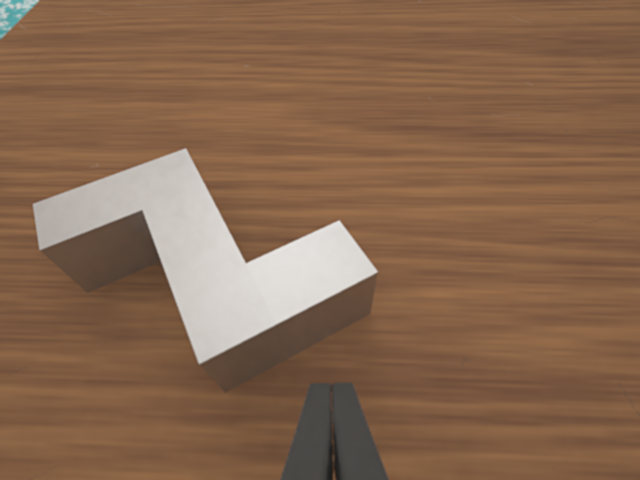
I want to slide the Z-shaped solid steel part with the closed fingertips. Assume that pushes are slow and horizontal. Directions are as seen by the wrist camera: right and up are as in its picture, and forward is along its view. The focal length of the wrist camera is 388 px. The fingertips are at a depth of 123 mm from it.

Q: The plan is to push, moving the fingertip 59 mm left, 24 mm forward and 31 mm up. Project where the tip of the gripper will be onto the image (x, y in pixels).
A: [173, 300]

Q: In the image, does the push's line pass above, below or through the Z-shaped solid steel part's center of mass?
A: Below it

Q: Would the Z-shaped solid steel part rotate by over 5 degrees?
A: Yes.
